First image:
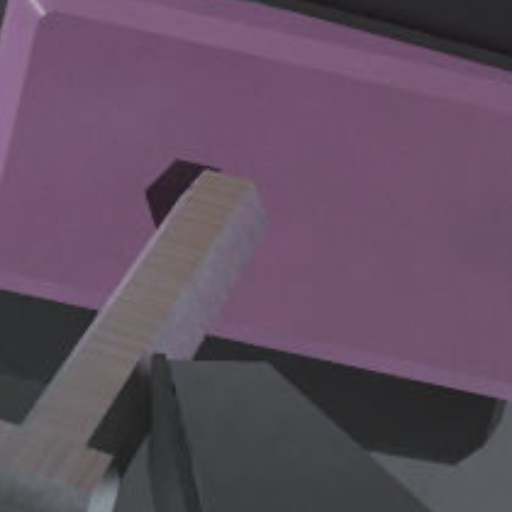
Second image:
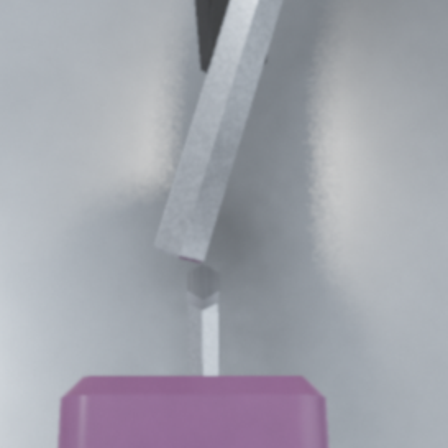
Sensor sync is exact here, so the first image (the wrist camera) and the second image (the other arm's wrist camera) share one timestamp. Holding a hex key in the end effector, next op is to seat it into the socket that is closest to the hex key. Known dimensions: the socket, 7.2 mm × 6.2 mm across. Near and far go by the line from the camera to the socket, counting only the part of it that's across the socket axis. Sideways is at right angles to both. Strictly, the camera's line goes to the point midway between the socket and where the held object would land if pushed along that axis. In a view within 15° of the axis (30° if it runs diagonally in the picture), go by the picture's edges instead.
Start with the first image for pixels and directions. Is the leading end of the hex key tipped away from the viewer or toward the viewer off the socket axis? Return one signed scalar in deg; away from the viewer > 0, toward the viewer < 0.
-2

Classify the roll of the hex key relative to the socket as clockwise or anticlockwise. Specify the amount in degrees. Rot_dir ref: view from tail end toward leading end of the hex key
anticlockwise, 6 degrees

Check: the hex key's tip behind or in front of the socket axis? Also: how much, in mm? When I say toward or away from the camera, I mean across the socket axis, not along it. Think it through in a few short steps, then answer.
The first image: leading end at [225, 209], socket at [189, 201]
The second image: leading end at [177, 255], socket at [210, 394]
Let g be the gap along the axis, d the offset away from the first image's camera, and s the offset to the right in the first image
s ≈ 2.2 mm
In the first image it looks 1.4 mm out along the axis: 0.27 g + 0.96 d - 0.03 s = 1.4
In the second image it looks 15.2 mm out along the axis: 0.99 g - 0.07 d - 0.09 s = 15.2
Solving: g = 15.4 mm, d = -2.8 mm
So: in front, 2.8 mm

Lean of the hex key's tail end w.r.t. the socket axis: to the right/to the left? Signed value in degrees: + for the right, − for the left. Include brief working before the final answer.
Leading end at [225, 209]
30 mm back along its center line: [72, 447]
If it were straight, that would be at [296, 354]
The difference has a component of 246.0 px to the left
At about 18.41 px/mm, that's 246.0 / 18.41 = 13.4 mm
Its tail end leans asin(13.4 / 30) = 27° that way, so its leading end points to the right
So: -27

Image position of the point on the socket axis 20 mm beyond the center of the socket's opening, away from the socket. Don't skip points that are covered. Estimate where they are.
[220, 277]

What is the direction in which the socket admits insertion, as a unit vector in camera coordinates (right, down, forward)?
[0.00, -0.14, 0.99]

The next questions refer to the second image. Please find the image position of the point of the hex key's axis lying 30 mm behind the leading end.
[253, 8]

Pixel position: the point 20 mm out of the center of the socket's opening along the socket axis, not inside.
[208, 215]

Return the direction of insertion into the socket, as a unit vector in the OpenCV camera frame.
[0.00, 0.90, -0.43]

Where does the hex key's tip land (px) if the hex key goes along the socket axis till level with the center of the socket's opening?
[177, 395]

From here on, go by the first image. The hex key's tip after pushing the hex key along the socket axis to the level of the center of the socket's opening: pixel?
[201, 158]
